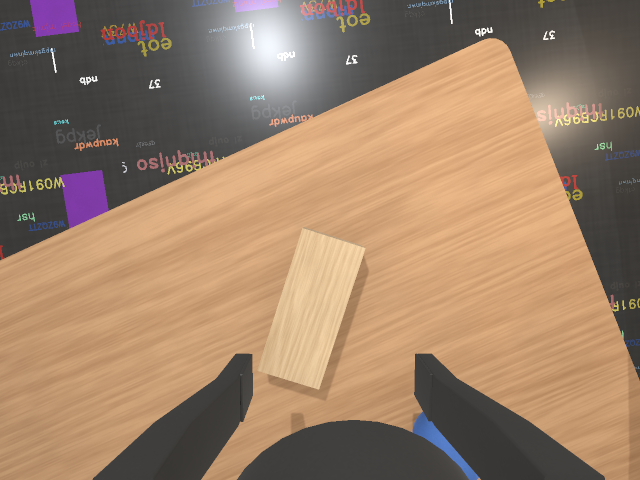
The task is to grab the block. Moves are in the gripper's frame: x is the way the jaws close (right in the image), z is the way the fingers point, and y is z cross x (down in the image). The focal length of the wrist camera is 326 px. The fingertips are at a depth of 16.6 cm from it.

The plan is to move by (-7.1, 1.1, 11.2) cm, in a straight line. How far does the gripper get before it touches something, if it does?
About 9.9 cm
